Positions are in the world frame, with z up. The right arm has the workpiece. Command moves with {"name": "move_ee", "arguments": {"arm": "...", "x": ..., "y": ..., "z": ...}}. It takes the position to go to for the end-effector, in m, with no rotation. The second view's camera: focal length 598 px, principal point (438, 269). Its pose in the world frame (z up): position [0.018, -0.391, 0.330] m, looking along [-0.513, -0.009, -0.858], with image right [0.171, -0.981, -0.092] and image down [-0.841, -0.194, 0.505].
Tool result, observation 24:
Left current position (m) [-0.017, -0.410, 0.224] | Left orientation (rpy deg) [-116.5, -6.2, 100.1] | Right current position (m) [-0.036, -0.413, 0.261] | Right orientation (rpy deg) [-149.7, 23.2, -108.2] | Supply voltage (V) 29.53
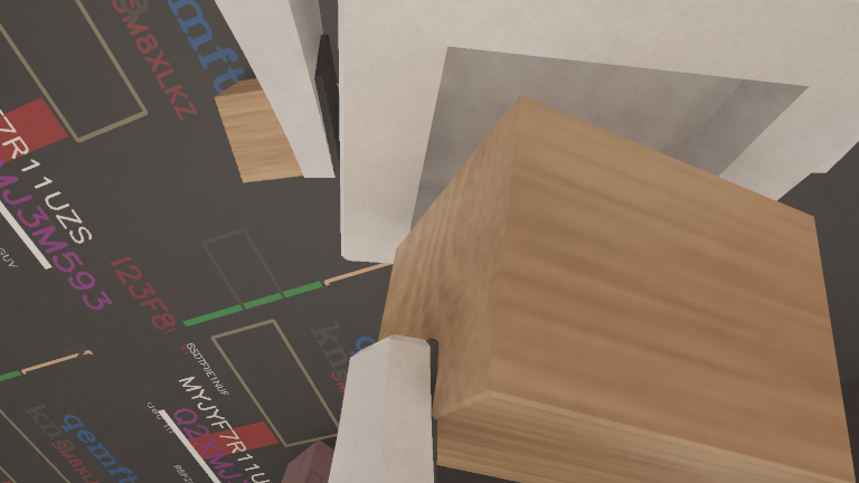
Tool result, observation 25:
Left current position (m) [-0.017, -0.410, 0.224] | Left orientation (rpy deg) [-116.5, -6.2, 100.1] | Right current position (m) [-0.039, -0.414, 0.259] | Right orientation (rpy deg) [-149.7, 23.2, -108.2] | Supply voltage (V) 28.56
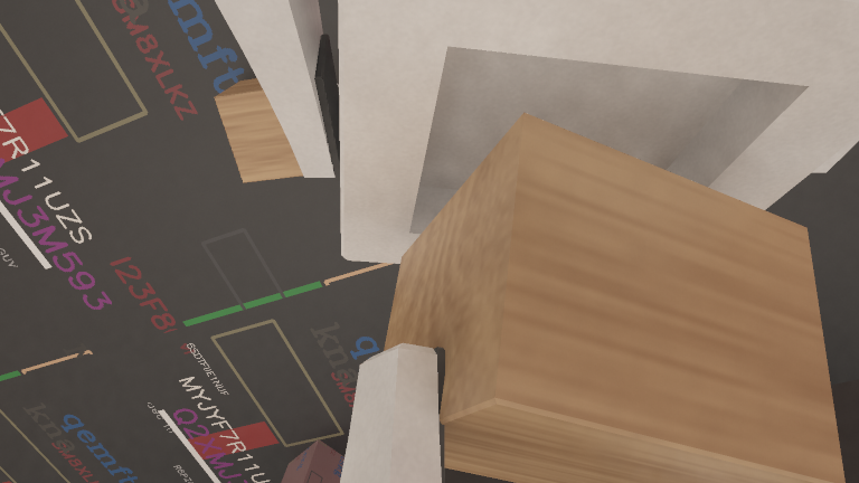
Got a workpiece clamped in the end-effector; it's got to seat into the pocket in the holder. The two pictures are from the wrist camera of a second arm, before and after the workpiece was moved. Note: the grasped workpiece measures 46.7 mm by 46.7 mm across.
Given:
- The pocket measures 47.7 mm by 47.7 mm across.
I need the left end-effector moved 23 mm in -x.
{"name": "move_ee", "arguments": {"arm": "left", "x": -0.040, "y": -0.410, "z": 0.224}}
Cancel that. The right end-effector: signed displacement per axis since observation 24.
[-0.003, -0.001, -0.002]
